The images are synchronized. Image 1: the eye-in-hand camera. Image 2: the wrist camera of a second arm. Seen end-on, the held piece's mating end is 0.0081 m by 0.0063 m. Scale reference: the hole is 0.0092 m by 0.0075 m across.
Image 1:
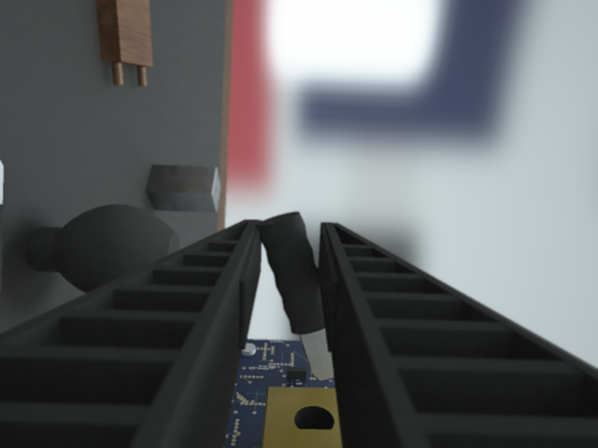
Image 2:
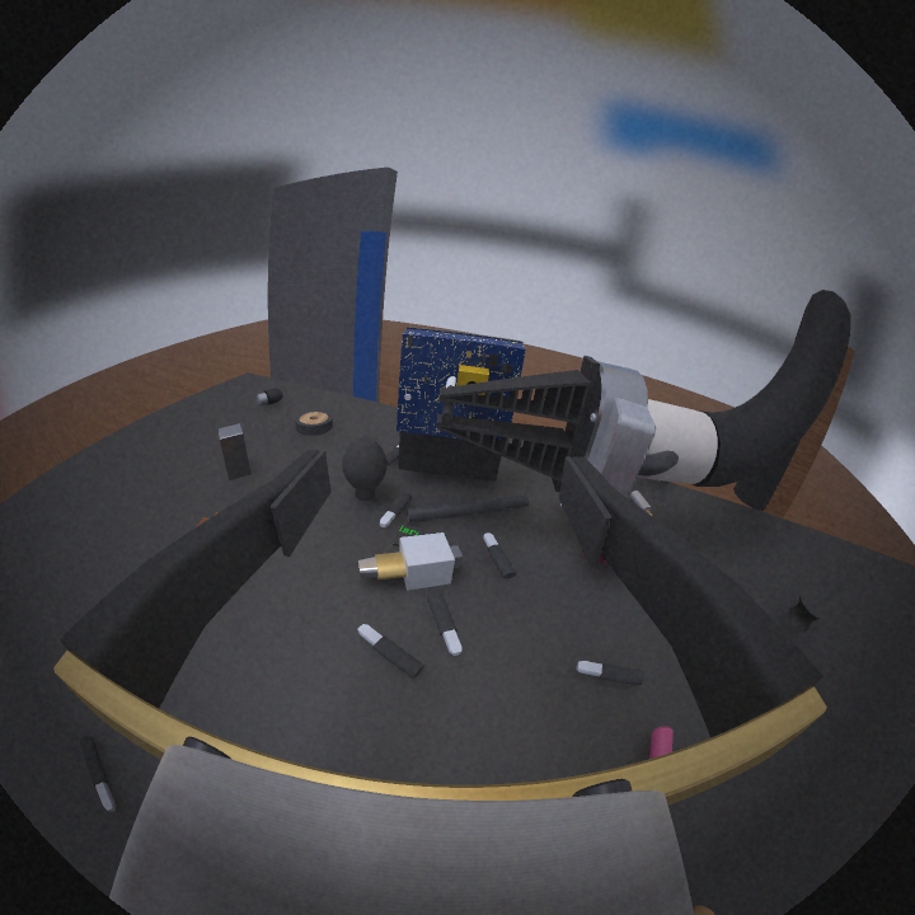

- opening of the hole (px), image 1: [314, 420]
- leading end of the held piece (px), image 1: [328, 375]
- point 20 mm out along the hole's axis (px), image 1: [318, 343]
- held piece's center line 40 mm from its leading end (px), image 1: [283, 236]
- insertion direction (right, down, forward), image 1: [-0.04, 0.96, 0.29]
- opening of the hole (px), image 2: [472, 386]
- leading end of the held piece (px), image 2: [452, 379]
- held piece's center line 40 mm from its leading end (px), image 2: [447, 414]
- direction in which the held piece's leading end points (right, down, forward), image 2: [0.08, -0.74, 0.66]
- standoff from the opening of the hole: 1 mm
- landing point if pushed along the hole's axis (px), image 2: [452, 378]
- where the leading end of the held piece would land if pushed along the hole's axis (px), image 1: [328, 378]
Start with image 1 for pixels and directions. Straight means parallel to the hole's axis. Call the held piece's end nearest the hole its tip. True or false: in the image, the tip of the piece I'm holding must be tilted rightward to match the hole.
False
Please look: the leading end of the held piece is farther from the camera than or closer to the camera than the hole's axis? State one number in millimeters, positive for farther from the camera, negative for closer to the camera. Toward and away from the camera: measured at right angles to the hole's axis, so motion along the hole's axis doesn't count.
15
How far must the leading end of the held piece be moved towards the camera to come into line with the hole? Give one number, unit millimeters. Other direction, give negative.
15
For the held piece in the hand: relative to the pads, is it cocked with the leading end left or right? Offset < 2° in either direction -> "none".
right
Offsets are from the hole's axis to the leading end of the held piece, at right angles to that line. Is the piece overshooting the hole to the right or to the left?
right
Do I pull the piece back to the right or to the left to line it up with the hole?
left
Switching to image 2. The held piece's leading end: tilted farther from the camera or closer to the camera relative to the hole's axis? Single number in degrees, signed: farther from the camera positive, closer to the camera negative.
-19
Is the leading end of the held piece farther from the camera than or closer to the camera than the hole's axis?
closer
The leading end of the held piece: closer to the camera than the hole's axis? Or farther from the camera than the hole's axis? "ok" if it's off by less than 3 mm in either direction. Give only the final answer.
closer
